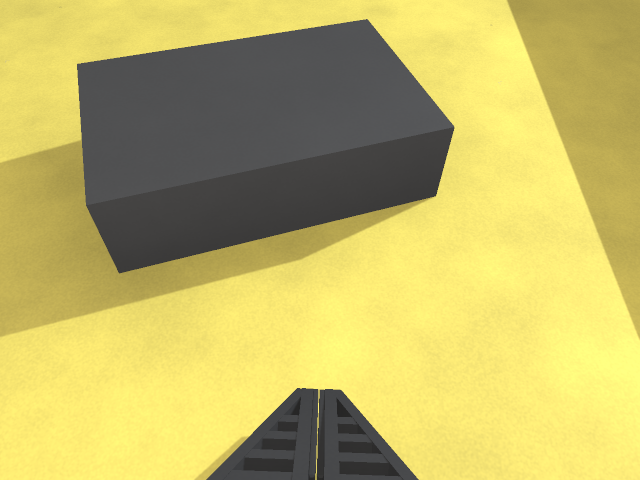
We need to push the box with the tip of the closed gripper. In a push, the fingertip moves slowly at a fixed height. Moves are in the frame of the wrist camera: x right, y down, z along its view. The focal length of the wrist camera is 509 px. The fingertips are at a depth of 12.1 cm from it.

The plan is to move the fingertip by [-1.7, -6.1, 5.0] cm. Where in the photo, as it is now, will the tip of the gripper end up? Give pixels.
[268, 174]

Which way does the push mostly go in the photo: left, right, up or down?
up

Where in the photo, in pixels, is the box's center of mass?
[258, 130]

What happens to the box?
It slides along with almost no turn.

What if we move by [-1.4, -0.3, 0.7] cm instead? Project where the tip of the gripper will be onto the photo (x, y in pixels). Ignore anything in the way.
[263, 383]

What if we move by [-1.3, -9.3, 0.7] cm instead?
[266, 25]

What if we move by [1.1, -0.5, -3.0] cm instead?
[381, 430]

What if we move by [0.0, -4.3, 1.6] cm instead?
[318, 223]
